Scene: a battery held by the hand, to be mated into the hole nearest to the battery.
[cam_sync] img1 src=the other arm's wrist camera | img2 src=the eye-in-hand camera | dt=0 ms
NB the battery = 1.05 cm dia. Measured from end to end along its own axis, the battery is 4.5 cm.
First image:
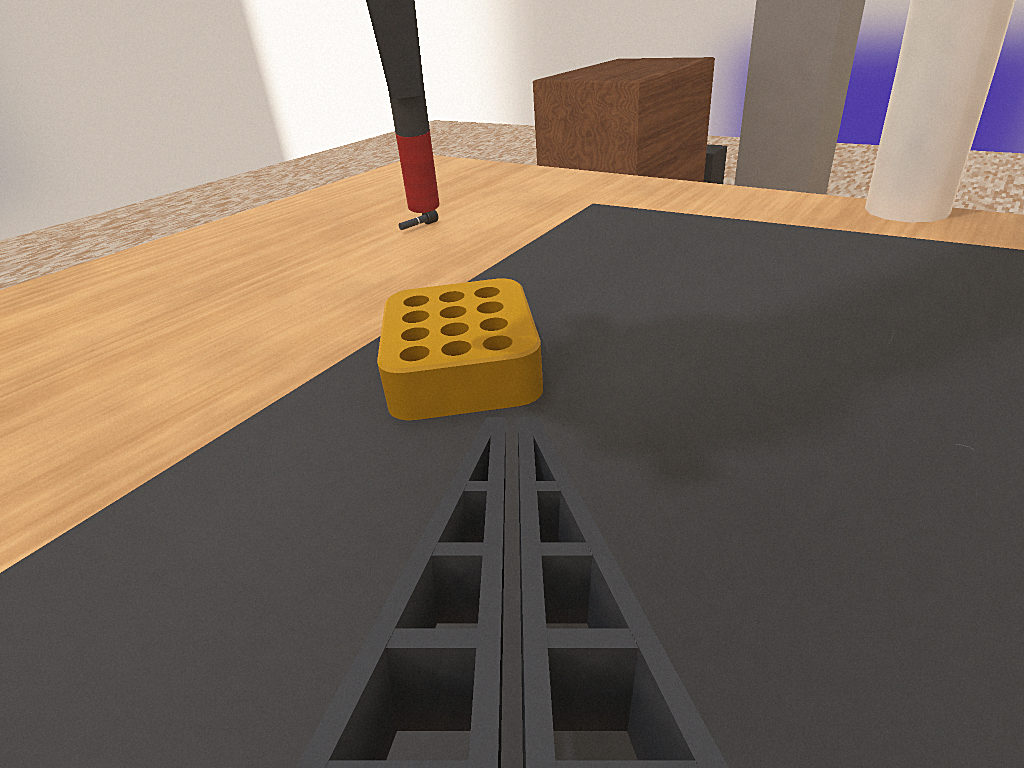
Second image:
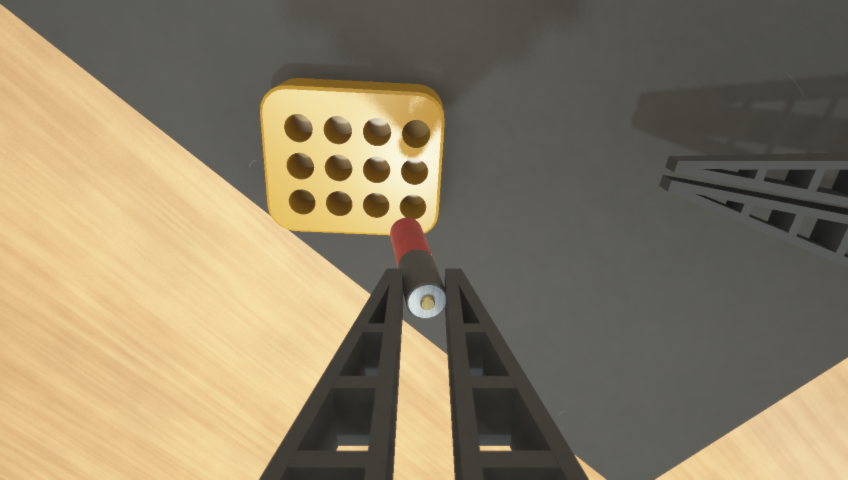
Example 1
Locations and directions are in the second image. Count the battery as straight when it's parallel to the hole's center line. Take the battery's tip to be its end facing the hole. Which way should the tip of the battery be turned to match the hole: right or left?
Right
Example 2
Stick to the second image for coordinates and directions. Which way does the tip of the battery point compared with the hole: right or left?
Left
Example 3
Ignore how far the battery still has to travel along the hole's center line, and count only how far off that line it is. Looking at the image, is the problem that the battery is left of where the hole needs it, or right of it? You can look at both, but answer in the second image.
It's left of it.
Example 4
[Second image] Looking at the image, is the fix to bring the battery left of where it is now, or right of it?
The fix is to bring it right.
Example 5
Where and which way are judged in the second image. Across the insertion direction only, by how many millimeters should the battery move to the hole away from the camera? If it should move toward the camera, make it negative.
-3.8 mm
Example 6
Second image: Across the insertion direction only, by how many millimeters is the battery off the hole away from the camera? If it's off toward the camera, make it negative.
+3.8 mm
